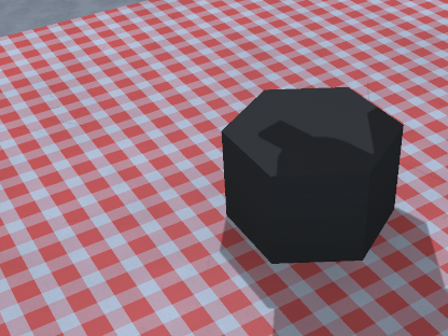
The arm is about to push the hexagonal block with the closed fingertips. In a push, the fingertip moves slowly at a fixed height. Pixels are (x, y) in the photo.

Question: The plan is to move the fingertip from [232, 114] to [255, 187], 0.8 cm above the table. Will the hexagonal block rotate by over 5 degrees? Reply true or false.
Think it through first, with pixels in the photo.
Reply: In the photo, it goes mostly down.
The center of mass is at [311, 171]. Projected to the push's height, it's at [310, 198].
The push's line passes left of the center of mass.
Pushing down, left of the center of mass, turns it counterclockwise.
Answer: true
